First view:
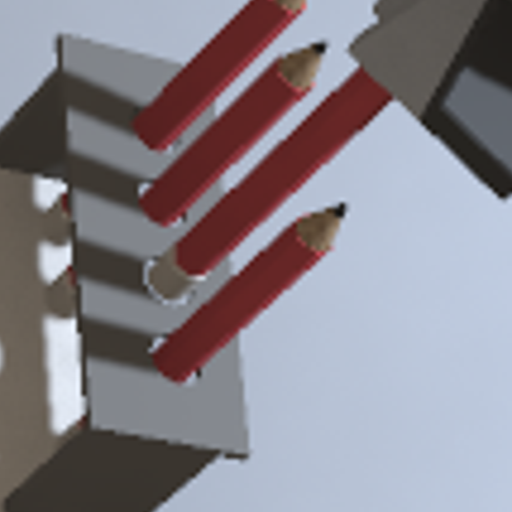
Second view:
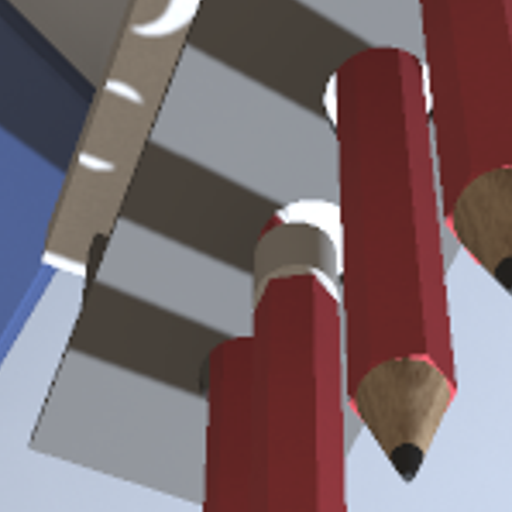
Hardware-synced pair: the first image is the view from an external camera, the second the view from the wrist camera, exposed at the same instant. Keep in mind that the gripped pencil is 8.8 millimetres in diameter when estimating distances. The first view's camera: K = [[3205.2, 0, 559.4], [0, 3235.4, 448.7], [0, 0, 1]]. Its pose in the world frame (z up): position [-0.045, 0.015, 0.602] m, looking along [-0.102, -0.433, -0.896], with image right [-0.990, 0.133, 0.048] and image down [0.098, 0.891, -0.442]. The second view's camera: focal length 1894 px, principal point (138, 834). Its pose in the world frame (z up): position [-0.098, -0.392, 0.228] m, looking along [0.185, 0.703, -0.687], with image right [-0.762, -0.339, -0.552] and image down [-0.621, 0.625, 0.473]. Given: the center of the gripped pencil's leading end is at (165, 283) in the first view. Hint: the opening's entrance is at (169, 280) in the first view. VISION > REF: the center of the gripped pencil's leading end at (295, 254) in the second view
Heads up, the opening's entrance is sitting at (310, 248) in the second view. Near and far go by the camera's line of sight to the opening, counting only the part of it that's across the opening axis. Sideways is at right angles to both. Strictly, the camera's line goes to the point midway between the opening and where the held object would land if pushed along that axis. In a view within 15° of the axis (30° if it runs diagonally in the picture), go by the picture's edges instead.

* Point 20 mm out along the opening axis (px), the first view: (221, 231)
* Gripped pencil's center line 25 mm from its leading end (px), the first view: (229, 222)
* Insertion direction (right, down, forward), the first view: [-0.58, 0.43, 0.70]
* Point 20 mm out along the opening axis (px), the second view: (312, 355)
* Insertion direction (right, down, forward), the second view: [0.05, -0.73, 0.68]
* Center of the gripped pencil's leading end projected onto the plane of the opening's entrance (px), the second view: (295, 254)
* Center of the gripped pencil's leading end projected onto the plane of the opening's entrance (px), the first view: (164, 284)
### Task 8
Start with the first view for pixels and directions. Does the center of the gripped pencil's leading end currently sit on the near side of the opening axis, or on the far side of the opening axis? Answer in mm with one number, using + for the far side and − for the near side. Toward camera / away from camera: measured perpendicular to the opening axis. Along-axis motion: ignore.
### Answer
-2
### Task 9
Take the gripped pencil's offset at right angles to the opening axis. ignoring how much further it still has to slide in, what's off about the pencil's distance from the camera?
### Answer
it's too close
